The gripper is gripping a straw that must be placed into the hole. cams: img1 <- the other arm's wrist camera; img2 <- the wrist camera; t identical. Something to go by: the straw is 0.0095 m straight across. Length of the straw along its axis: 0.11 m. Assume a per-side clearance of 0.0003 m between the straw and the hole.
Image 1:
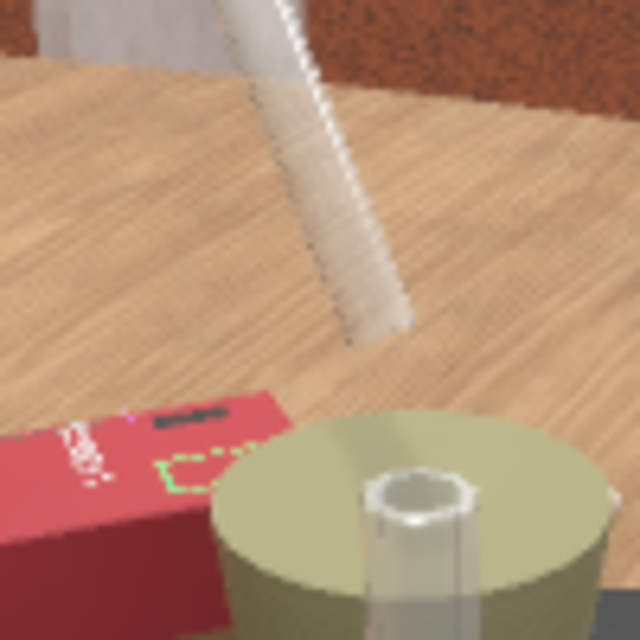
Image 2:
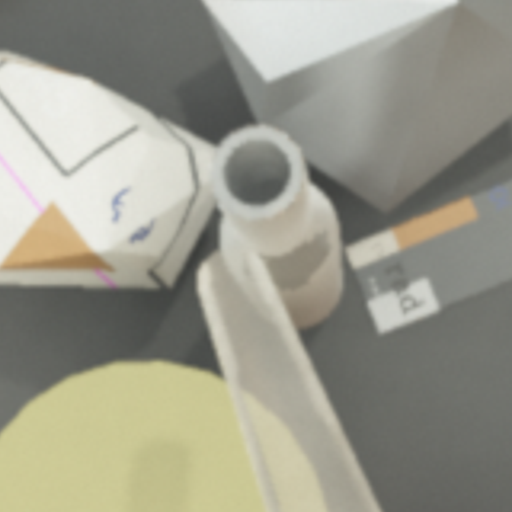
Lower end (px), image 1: (382, 336)
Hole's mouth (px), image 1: (419, 493)
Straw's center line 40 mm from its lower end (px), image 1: (268, 45)
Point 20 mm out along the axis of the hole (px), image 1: (417, 343)
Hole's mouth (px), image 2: (256, 172)
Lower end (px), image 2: (232, 280)
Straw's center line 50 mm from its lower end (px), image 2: (290, 432)
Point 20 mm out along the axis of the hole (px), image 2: (246, 141)
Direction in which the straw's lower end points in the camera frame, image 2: [0.00, -0.40, 0.92]
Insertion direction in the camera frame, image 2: [0.22, 0.03, 0.98]
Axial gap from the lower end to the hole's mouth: 13.7 mm
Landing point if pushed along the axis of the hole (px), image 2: (240, 292)
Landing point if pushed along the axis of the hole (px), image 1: (384, 432)
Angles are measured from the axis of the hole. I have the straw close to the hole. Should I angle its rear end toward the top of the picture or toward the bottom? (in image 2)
Top
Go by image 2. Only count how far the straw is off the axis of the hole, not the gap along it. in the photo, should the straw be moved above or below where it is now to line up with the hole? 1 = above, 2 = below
1
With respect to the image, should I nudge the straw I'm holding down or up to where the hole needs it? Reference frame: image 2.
up
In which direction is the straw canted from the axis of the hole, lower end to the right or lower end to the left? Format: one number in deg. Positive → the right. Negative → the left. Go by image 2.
-11.3
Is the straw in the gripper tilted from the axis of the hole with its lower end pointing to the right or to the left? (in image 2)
Left
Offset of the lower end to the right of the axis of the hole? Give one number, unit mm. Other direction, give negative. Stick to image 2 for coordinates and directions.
-2.5
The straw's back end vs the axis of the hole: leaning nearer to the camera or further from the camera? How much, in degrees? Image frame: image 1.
Further, 20.2°
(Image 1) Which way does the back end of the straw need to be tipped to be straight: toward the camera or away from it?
The back end needs to be tipped toward the camera.
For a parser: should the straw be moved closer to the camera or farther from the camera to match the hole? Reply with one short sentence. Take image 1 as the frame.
It should be moved closer to the camera.
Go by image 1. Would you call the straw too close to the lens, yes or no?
No
